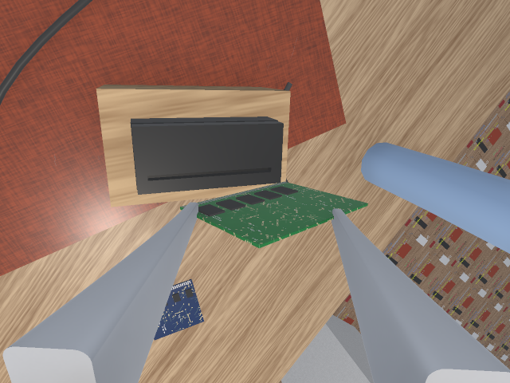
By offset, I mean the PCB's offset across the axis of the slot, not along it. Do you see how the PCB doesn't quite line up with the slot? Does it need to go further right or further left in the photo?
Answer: It needs to go further left.

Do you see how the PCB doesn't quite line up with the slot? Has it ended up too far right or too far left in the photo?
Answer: It's ended up too far right.

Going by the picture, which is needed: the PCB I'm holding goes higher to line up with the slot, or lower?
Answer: higher

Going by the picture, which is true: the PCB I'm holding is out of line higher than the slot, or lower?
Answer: lower

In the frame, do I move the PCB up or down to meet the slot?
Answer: up

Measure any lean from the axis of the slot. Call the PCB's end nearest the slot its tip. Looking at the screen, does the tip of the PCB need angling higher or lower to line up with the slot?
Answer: Higher

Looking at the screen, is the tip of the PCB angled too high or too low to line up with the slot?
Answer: Too low

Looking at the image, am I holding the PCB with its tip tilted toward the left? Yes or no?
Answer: Yes
